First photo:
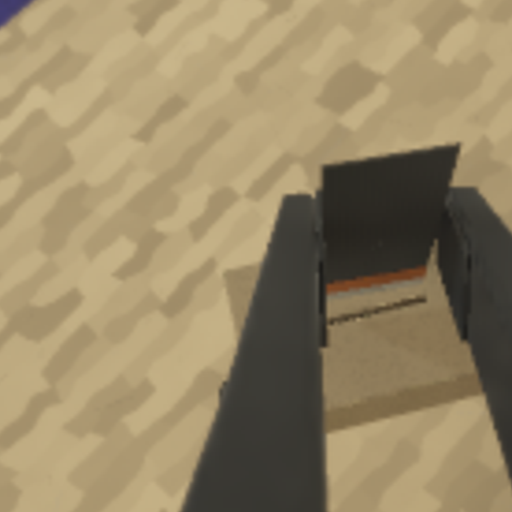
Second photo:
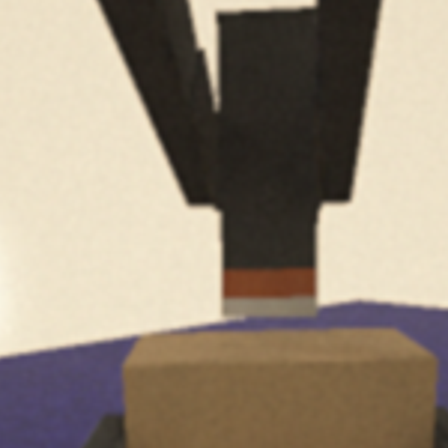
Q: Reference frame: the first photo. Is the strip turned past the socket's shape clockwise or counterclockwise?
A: clockwise
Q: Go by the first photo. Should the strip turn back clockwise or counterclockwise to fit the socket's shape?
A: counterclockwise
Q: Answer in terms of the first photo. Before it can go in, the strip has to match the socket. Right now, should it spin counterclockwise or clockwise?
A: counterclockwise
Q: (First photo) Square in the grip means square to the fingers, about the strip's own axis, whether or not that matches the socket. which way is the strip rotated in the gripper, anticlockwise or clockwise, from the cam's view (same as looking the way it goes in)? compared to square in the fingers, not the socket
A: anticlockwise
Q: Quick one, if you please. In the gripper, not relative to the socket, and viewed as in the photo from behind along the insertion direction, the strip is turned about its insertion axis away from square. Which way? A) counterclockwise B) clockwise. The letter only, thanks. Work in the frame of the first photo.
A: A
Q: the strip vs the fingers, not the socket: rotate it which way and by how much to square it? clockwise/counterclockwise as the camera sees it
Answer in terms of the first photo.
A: clockwise, 8°
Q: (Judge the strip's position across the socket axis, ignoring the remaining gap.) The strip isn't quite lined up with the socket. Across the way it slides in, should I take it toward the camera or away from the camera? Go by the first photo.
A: toward
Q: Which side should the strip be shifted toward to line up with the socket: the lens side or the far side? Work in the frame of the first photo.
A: the lens side
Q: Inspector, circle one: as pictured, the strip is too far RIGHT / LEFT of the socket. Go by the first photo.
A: Left
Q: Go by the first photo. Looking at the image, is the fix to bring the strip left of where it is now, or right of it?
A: The fix is to bring it right.
